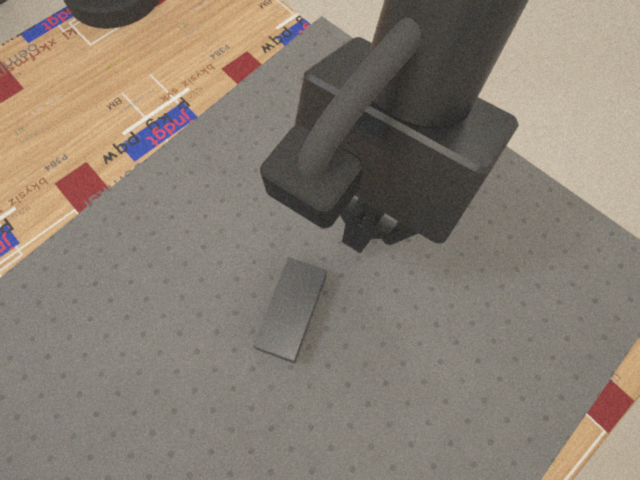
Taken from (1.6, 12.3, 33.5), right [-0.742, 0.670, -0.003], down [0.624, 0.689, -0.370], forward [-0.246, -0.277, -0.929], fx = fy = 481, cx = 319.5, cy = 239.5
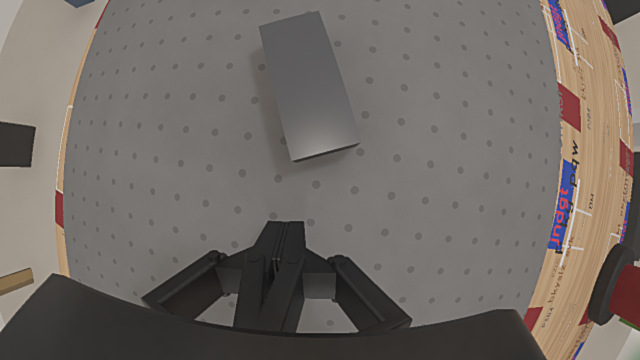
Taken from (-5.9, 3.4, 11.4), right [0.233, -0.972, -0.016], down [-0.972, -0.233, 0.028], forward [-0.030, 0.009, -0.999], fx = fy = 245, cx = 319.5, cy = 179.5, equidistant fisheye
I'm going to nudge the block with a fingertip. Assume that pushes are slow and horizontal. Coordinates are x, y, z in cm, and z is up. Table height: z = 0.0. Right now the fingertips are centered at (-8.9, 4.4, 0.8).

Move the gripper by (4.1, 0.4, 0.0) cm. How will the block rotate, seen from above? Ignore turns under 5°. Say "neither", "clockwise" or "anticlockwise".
neither

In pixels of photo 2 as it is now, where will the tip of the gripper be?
(299, 140)

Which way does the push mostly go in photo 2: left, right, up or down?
up

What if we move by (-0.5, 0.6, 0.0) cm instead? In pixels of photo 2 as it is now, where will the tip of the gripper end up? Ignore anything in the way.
(271, 241)

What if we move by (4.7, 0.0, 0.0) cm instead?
(310, 130)
